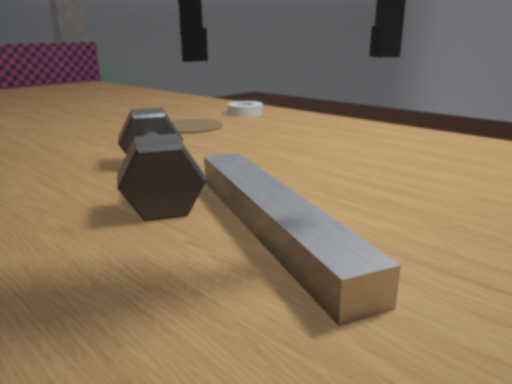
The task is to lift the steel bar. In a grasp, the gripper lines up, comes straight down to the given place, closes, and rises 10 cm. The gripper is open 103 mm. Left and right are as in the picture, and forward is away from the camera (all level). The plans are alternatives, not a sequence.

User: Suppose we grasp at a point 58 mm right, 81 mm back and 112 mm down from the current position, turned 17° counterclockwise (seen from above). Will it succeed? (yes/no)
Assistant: no

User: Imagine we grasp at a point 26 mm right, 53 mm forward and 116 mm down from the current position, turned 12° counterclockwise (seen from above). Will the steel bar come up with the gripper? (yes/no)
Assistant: no

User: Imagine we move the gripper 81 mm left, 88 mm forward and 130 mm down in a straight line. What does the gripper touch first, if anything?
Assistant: The dumbbell
